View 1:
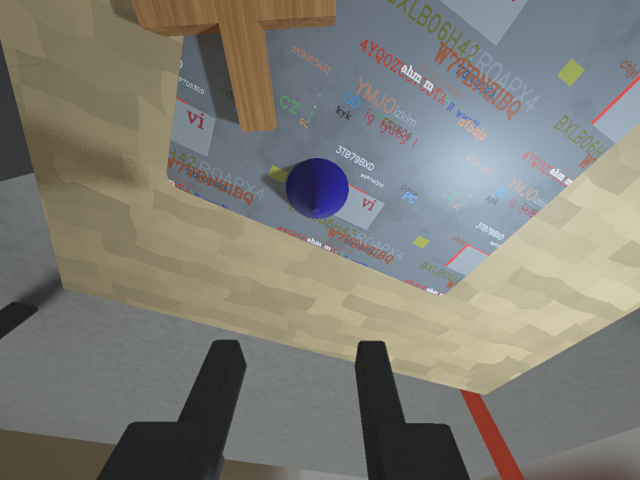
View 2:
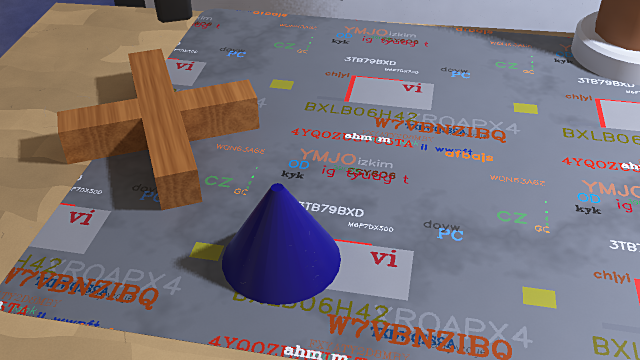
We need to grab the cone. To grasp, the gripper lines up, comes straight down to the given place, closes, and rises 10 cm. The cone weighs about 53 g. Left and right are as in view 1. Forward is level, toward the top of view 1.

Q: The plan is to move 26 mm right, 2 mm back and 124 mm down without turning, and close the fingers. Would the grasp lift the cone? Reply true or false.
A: false

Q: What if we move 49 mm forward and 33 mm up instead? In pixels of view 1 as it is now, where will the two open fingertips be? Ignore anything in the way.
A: [162, 370] and [393, 371]

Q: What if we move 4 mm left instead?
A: [236, 352] and [347, 352]

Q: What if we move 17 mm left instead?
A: [207, 352] and [319, 352]

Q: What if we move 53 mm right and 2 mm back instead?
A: [358, 355] and [469, 356]
